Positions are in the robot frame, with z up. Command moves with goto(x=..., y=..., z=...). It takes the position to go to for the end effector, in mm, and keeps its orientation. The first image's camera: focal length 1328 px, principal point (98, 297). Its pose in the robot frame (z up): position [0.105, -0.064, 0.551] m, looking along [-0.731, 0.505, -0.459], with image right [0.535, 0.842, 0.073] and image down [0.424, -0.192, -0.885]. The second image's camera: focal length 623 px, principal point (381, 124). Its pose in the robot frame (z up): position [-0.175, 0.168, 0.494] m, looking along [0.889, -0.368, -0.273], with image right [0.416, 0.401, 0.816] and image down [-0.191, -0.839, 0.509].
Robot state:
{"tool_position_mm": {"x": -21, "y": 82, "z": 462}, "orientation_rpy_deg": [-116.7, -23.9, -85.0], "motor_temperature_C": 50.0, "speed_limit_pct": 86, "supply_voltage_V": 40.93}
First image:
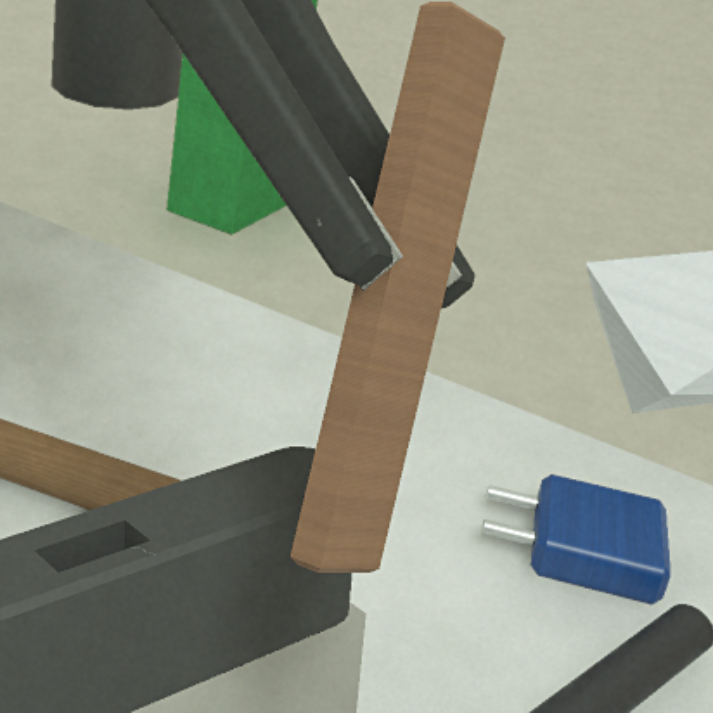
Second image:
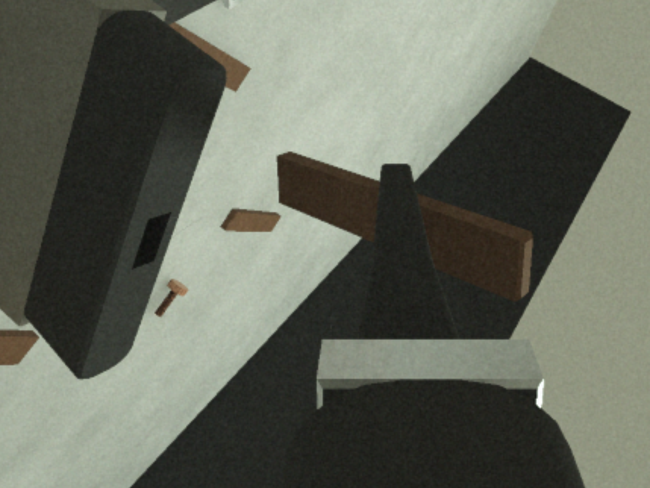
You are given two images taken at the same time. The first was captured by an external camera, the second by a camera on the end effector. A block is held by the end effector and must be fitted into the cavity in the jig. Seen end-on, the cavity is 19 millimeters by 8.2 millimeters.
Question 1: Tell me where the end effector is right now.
{"x": -21, "y": 82, "z": 462}
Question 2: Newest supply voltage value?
40.93 V
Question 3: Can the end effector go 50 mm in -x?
goto(x=-71, y=82, z=462)
